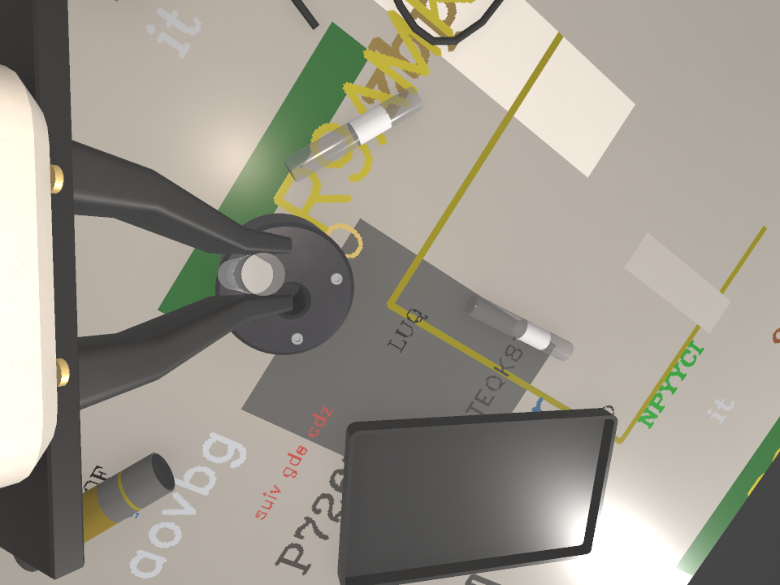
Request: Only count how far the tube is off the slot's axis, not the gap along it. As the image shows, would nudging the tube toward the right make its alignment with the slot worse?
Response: No
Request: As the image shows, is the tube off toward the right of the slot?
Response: No
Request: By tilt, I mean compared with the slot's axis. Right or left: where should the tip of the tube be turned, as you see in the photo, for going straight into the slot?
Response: right
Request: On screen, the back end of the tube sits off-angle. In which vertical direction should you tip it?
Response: Down
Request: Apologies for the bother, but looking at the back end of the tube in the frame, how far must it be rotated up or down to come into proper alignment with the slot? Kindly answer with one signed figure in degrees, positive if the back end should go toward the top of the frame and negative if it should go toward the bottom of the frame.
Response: -11°
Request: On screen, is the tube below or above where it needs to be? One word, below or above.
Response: above
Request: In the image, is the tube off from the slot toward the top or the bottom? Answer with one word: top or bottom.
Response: top
